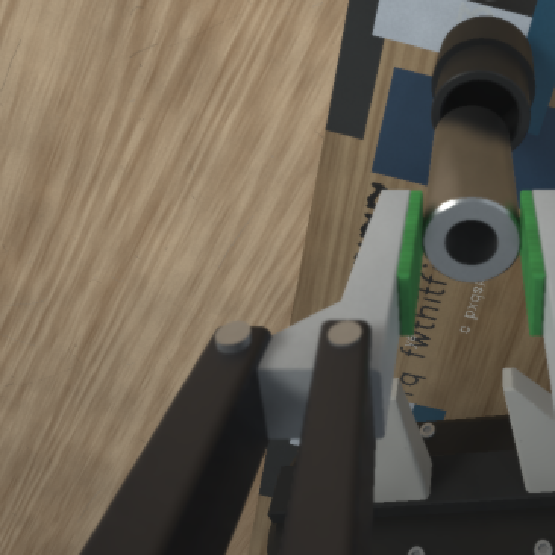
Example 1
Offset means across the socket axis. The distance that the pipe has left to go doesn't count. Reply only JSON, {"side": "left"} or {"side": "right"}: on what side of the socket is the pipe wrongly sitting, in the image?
{"side": "left"}
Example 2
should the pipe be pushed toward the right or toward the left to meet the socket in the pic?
toward the right
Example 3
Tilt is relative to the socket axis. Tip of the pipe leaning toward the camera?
No
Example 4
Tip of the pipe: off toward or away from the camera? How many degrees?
Away, 2°
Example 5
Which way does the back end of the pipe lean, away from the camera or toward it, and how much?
Toward the camera, 2 degrees.
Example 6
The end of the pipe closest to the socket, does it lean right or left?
It leans left.
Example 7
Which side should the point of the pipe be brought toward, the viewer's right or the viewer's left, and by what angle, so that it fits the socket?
The viewer's right, 3°
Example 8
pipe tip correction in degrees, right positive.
3
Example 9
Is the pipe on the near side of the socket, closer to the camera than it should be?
No
